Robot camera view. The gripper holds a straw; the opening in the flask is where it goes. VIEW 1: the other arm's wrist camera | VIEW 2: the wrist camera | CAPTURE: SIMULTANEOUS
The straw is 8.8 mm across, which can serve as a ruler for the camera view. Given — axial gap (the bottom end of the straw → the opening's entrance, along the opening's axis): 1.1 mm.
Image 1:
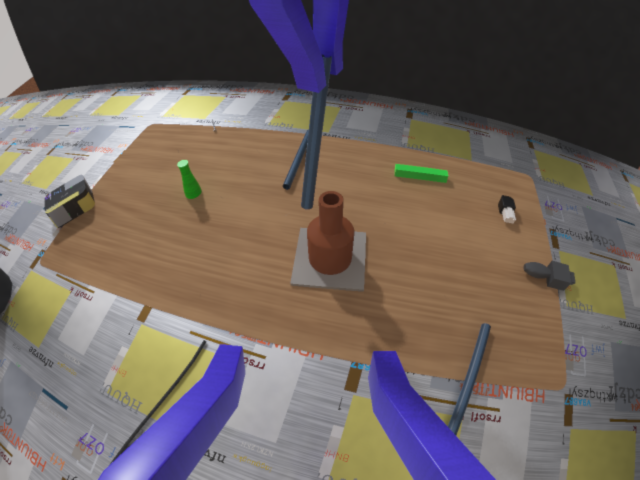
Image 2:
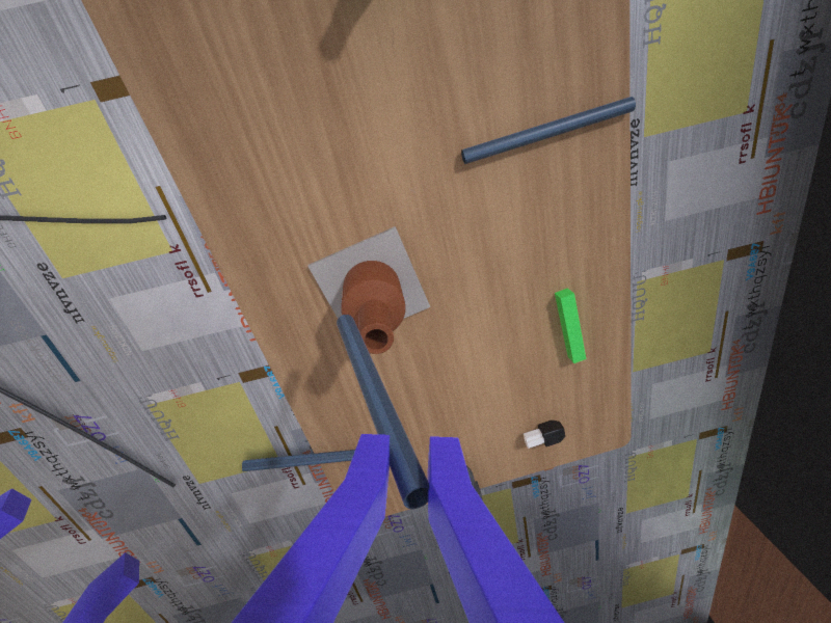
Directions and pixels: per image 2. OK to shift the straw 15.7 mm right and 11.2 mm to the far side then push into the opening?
Not yet. Tilt the straw's tail end 12.3° left, pivoting on its leading end. Then make that move, and guide it straight in.
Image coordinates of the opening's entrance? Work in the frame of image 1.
(331, 199)
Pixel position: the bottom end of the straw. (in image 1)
(306, 205)
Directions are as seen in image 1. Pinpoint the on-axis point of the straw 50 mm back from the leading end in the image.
(314, 143)
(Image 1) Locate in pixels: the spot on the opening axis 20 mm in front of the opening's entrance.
(331, 178)
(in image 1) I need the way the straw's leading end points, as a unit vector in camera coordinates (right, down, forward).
[-0.10, 0.73, 0.67]
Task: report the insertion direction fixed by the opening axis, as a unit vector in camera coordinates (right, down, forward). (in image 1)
[0.03, 0.61, 0.79]
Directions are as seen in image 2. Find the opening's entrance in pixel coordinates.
(376, 339)
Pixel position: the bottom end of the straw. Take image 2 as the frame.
(345, 322)
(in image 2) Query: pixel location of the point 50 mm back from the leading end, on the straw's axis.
(369, 379)
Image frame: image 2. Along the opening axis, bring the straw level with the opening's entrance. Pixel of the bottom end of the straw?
(345, 321)
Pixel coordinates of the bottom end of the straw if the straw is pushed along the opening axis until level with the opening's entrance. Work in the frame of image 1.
(307, 206)
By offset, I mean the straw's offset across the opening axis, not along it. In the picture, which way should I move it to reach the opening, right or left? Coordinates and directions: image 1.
right
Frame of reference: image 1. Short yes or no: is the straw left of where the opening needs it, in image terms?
Yes
